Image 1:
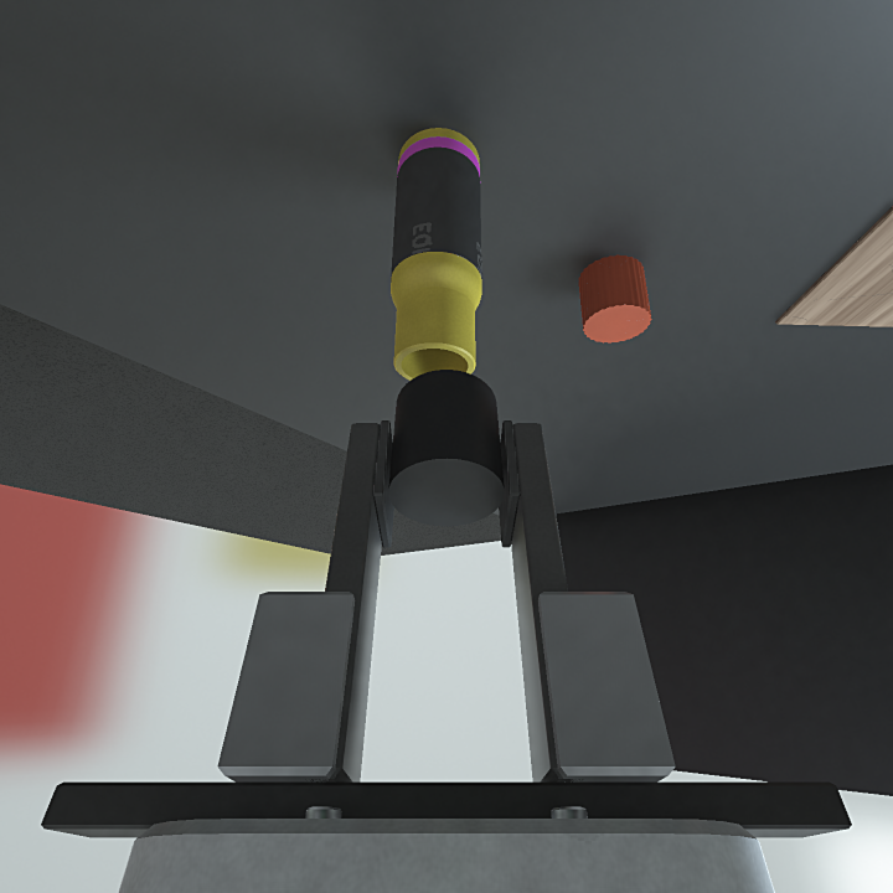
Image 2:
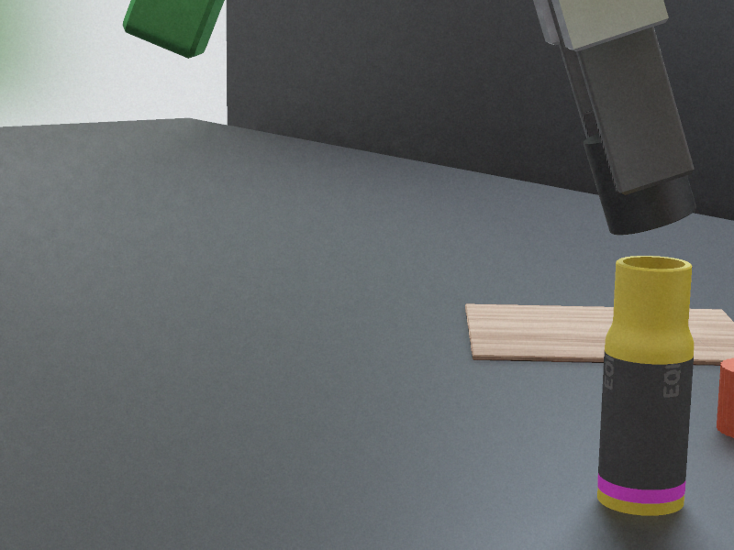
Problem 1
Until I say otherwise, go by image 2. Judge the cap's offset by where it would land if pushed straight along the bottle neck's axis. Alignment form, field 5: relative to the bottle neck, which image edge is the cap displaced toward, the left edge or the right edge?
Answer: Left edge

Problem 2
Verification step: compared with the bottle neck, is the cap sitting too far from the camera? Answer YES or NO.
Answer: YES

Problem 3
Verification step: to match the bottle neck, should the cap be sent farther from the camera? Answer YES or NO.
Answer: NO

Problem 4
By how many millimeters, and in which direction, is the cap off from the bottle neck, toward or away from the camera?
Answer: 3.4 mm away from the camera

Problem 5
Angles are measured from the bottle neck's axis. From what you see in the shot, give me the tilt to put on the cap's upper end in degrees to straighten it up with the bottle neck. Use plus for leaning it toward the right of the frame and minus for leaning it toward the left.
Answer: 19°

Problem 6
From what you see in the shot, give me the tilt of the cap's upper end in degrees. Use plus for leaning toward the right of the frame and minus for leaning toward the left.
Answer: -19°

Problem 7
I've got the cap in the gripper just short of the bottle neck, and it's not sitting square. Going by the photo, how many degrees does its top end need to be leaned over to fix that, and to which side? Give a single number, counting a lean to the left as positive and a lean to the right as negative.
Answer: -19°
